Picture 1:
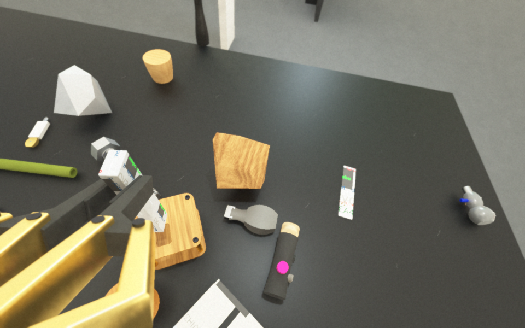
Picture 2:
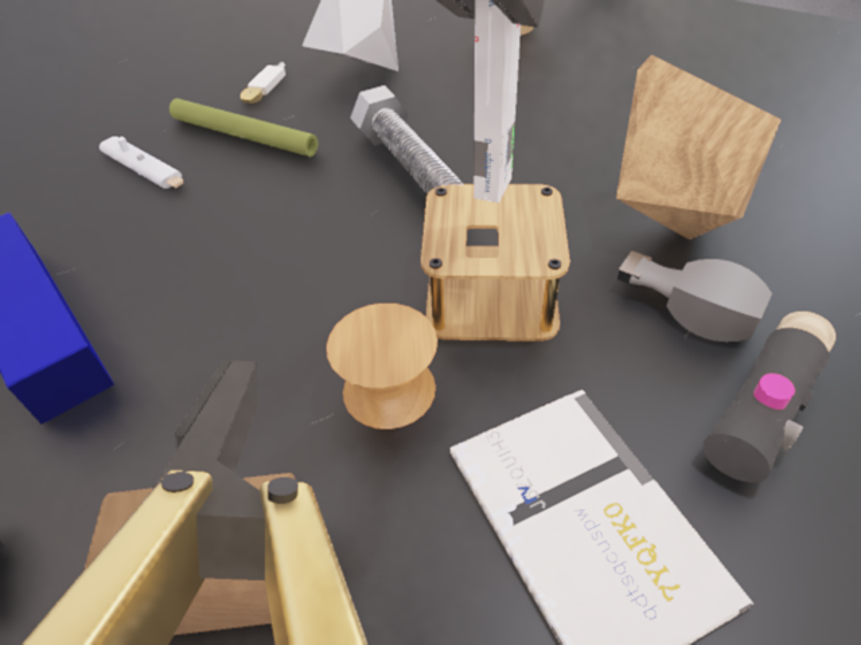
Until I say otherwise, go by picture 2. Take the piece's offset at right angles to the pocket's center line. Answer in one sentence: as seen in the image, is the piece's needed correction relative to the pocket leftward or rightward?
Its needed correction is leftward.

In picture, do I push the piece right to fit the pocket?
No

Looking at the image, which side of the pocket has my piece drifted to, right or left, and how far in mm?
Right, 3.2 mm

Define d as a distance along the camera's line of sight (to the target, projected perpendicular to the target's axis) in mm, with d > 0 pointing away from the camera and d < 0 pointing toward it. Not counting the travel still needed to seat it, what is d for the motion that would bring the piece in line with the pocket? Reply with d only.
-1.9

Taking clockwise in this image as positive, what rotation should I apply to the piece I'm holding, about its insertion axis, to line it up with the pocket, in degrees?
-18°

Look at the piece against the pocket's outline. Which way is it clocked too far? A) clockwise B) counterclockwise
A

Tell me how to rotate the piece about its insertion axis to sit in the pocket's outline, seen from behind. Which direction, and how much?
Counterclockwise, 18 degrees
